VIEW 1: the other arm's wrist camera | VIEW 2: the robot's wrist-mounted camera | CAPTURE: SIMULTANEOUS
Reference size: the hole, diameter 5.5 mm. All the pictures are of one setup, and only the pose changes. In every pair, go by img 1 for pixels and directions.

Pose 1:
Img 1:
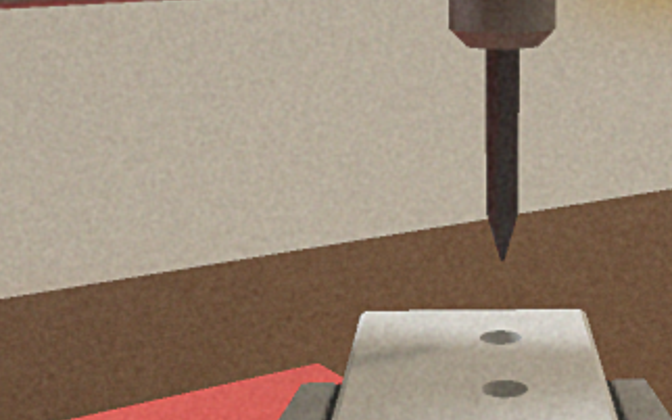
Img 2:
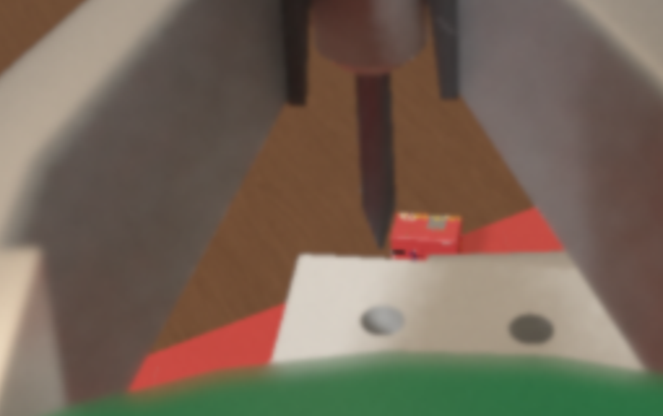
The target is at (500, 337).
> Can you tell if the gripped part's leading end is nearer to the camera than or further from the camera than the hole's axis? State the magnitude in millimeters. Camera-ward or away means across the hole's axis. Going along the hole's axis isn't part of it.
0.2 mm nearer
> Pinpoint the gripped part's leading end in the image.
(502, 260)

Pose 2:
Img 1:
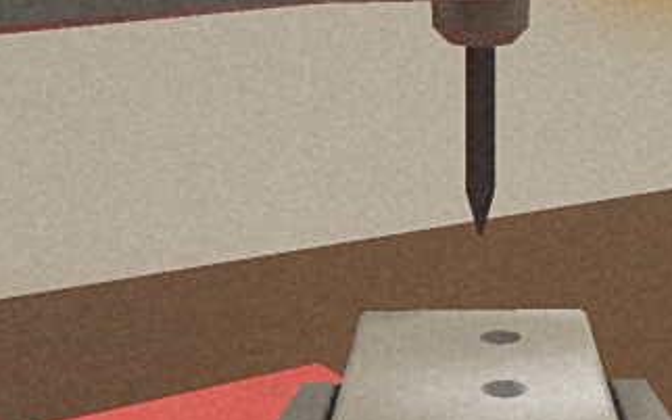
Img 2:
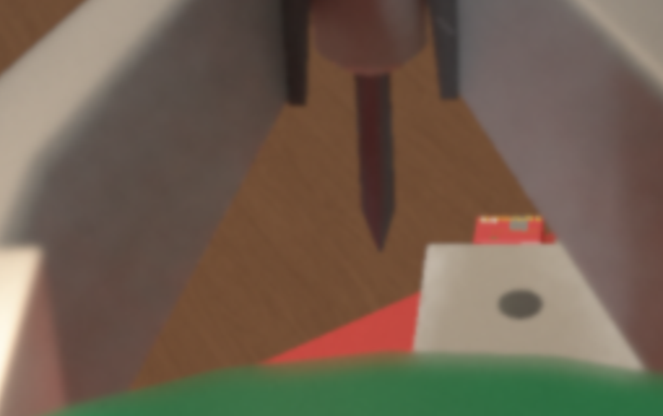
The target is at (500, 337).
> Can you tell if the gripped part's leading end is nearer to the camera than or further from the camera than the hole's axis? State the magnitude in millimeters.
15.7 mm further
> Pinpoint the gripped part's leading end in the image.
(480, 234)

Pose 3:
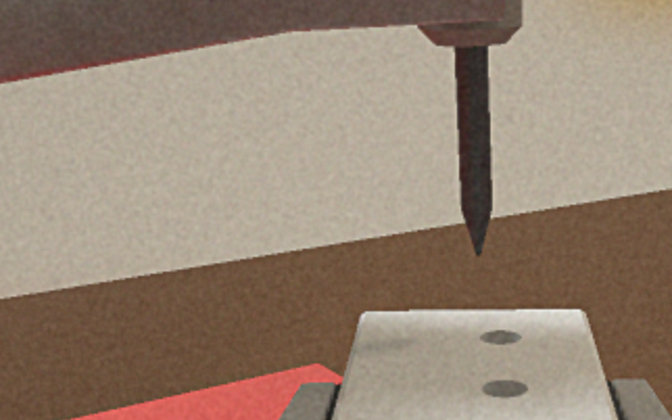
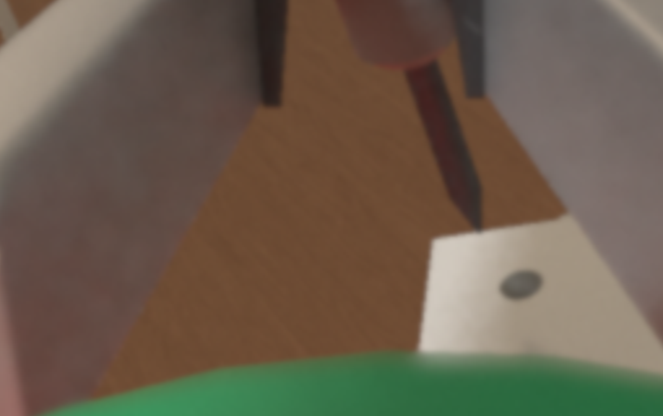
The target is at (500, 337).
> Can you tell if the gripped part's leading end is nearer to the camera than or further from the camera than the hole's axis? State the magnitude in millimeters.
2.2 mm further
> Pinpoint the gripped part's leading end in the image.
(478, 255)
